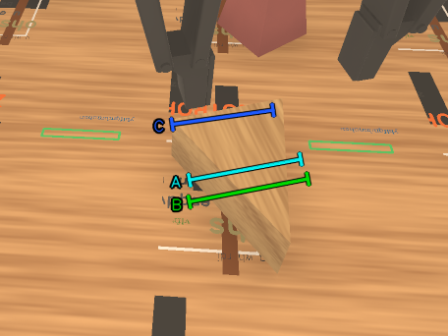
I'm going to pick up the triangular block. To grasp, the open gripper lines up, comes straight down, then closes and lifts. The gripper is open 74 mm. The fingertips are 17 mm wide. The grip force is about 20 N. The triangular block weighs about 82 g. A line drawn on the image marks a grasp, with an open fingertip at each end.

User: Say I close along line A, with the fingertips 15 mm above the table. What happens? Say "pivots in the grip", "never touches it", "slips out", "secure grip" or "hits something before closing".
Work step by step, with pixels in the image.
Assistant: Open fingertips: (189, 180) and (300, 159)
Way in: clear.
The fingers overlap it by 23 mm from their tips.
Width at the pads: 54 mm
Once gripped, the pads press on it about 20° from head-on.
Weight: about 82 g
Center of mass: (242, 165), 1 mm horizontally from the middle of where it's gripped
The pads can hold that.
Answer: secure grip
